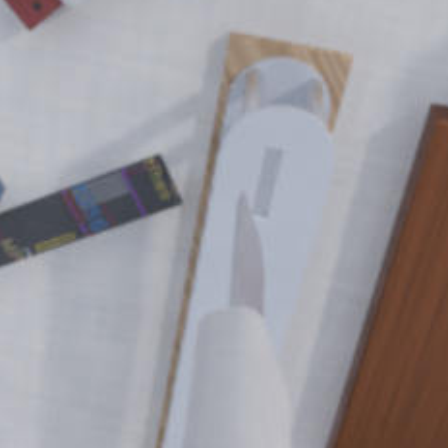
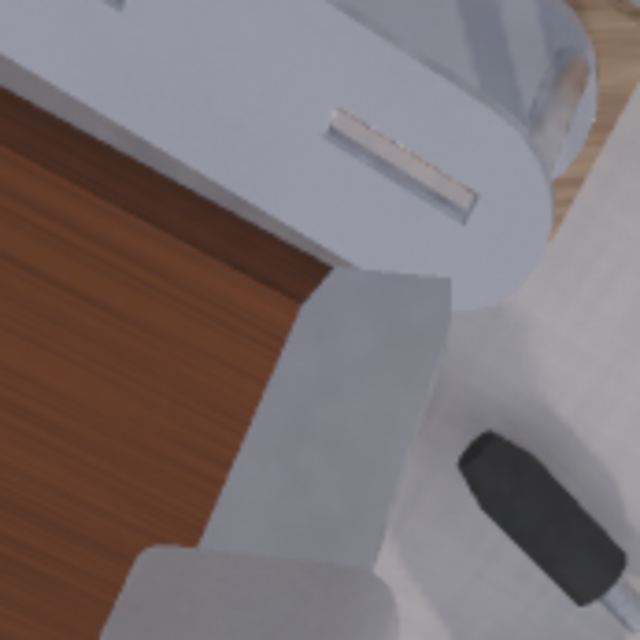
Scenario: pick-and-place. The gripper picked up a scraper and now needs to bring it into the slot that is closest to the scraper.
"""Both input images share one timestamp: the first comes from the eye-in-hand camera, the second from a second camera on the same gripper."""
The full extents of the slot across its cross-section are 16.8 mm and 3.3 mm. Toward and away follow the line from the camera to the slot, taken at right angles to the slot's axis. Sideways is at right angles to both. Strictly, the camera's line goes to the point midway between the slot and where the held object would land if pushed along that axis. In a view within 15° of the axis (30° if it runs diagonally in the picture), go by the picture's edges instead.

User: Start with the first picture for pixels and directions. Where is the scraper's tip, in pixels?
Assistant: [251, 217]
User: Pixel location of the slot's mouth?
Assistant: [265, 184]
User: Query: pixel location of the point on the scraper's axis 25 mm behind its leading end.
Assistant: [248, 283]
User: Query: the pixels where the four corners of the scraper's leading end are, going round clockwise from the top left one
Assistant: [241, 191], [245, 190], [261, 242], [258, 243]
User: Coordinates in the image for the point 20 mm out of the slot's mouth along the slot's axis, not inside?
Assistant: [263, 231]
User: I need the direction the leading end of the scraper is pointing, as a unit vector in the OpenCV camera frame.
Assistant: [0.09, -0.61, 0.79]
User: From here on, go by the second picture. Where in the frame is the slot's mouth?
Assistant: [400, 165]
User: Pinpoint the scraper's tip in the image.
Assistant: [393, 275]
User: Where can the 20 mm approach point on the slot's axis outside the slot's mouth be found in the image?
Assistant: [351, 260]
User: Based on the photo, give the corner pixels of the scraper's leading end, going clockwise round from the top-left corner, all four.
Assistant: [335, 266], [451, 278], [452, 284], [336, 272]
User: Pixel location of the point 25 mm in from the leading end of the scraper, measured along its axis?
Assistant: [336, 426]
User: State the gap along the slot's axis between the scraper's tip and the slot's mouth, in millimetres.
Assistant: 23
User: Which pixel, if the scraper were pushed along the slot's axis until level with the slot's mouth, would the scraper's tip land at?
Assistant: [448, 163]
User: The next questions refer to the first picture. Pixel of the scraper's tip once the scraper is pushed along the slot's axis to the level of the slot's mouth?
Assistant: [254, 164]
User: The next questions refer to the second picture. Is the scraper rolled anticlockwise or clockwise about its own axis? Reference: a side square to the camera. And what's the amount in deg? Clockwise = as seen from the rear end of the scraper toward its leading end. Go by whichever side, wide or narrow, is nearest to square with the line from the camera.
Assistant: 24° anticlockwise
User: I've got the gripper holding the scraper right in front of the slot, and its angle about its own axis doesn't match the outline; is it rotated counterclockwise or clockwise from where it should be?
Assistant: It's rotated 27° counterclockwise from where it should be.
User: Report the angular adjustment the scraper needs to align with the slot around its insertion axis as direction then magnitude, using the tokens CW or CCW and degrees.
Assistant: CW 27
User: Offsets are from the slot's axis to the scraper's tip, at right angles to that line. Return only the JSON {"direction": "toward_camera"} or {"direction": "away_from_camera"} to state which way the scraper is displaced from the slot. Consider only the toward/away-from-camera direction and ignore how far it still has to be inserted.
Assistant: {"direction": "toward_camera"}
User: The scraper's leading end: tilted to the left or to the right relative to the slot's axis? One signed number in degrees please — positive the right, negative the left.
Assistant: -3
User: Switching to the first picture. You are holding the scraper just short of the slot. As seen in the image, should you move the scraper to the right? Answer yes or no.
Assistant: Yes
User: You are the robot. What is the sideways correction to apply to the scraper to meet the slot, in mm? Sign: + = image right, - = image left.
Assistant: +3 mm
